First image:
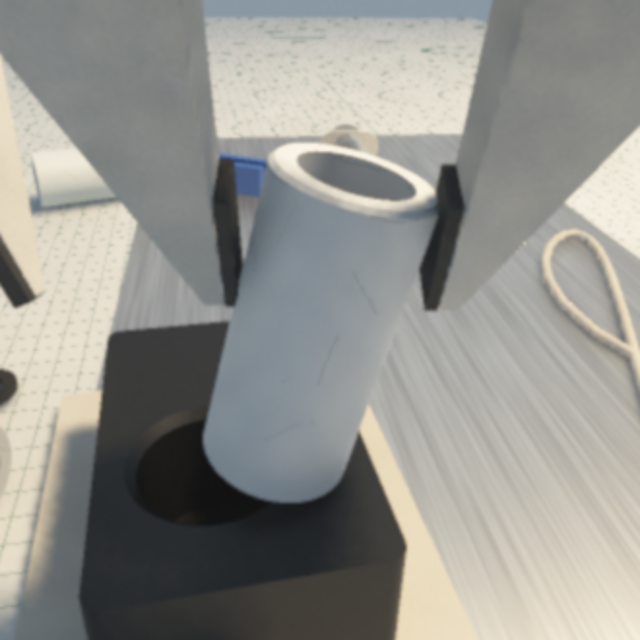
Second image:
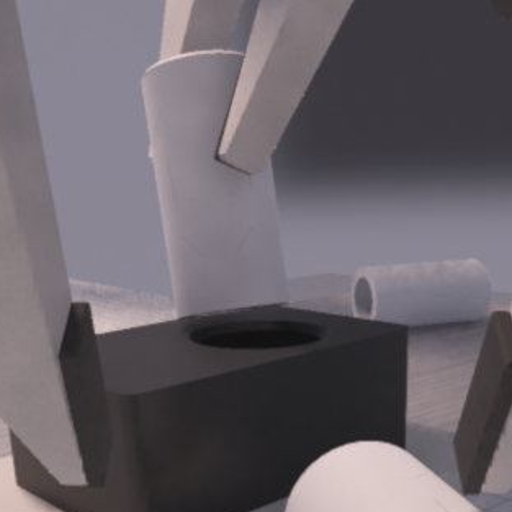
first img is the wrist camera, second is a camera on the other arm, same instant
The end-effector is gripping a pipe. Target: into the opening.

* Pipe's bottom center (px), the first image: (275,445)
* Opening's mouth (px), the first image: (211,459)
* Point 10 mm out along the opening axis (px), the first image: (209,419)
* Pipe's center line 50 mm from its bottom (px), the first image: (344,216)
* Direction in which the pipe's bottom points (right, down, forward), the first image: [-0.25, 0.86, 0.44]
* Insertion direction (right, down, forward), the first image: [-0.02, 0.89, 0.45]
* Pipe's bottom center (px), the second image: (233,310)
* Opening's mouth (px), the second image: (259,333)
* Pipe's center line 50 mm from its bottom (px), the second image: (203,103)
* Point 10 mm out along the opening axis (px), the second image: (258,291)
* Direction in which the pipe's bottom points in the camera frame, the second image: [0.14, 0.98, 0.13]
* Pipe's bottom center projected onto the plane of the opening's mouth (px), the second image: (234,325)
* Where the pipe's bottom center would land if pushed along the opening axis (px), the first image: (275,460)
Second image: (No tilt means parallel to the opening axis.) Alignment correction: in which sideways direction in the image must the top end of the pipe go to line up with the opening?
Right
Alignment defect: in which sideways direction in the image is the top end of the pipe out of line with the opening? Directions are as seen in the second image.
Left
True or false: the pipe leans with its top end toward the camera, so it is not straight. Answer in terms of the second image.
False
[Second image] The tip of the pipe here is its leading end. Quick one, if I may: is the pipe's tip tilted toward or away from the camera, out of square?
Toward
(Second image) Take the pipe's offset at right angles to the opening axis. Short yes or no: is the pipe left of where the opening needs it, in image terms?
Yes
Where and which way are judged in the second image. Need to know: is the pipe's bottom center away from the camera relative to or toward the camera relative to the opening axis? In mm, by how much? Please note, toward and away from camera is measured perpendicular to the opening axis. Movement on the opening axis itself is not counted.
Away, 11.2 mm
